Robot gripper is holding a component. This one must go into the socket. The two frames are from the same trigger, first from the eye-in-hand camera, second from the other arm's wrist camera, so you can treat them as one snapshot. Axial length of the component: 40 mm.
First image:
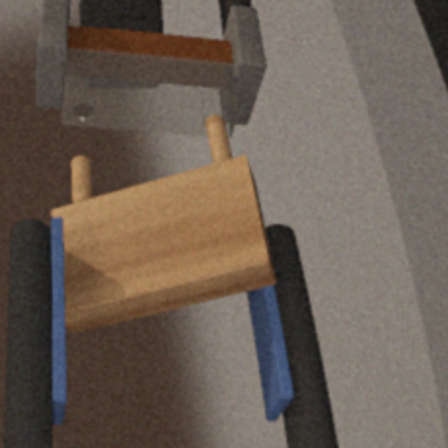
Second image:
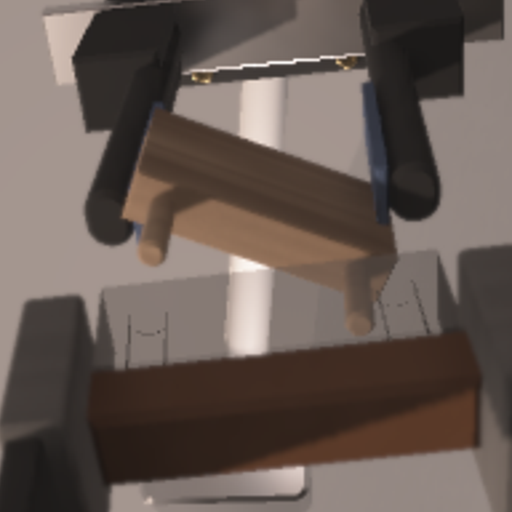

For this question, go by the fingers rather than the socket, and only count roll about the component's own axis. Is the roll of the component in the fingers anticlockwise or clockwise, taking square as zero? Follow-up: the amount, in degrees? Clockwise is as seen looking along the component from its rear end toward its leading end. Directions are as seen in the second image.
26 degrees anticlockwise
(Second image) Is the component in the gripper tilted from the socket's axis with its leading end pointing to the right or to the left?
left
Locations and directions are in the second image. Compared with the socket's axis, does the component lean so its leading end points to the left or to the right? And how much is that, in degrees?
4 degrees left
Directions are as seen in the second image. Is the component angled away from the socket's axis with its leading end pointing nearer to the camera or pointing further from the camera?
nearer
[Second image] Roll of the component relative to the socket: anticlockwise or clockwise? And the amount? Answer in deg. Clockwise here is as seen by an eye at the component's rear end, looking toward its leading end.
26 degrees anticlockwise
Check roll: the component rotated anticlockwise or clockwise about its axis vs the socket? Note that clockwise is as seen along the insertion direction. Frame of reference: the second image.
anticlockwise
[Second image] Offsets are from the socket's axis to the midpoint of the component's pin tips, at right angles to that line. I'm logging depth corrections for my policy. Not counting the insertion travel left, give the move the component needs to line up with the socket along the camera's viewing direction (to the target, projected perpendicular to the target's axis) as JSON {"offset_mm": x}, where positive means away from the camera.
{"offset_mm": -6.8}
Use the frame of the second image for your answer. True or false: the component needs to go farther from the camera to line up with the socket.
False
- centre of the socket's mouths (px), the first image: [149, 117]
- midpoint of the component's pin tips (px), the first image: [146, 140]
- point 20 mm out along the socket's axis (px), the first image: [150, 186]
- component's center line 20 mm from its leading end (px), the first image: [155, 214]
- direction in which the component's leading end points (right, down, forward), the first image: [0.00, -0.80, 0.60]
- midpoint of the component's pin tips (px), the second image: [257, 291]
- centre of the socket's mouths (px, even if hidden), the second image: [270, 302]
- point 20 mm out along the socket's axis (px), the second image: [261, 221]
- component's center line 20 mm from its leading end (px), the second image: [260, 223]
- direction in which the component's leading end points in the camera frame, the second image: [-0.08, 0.53, -0.84]
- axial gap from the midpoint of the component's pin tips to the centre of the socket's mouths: 13.0 mm
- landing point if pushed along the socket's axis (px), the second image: [262, 348]
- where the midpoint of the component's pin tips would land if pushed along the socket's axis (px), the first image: [146, 96]
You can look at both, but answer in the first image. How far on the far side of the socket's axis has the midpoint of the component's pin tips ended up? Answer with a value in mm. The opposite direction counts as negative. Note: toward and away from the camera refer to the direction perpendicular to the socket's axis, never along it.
-6.9
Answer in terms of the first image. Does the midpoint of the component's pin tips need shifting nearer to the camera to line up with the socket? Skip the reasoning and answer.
no
